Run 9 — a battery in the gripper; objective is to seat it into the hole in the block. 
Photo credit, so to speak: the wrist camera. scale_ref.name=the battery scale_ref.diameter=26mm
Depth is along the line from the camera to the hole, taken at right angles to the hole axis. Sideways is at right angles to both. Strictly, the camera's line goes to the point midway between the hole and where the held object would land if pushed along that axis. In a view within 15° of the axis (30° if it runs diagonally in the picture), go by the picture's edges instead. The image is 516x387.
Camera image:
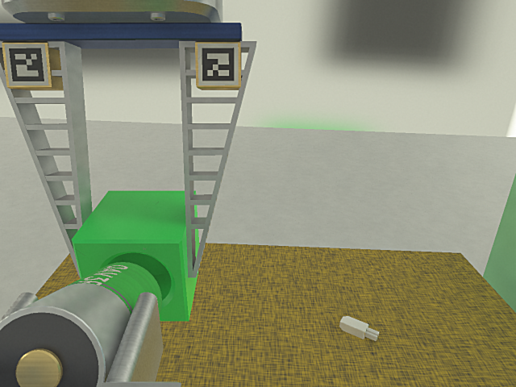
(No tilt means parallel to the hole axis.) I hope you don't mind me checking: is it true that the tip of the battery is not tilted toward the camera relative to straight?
Yes

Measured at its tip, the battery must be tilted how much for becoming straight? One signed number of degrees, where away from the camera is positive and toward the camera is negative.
-24°

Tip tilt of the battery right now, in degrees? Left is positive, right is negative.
-11°

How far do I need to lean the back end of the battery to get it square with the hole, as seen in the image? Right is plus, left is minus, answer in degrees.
11°

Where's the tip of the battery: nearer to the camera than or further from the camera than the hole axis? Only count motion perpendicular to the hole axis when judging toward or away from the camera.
nearer

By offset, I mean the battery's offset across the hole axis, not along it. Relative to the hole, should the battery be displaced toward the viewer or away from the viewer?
Away from the viewer

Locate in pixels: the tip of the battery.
(123, 301)

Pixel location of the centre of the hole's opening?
(136, 284)

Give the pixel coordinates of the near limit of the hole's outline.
(147, 258)

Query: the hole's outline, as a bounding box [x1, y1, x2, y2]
[101, 256, 170, 309]

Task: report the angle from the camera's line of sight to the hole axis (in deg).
42°

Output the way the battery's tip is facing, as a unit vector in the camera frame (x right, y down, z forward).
[0.01, 0.01, 1.00]

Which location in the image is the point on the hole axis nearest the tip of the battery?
(116, 332)

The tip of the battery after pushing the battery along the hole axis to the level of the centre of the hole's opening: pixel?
(142, 255)
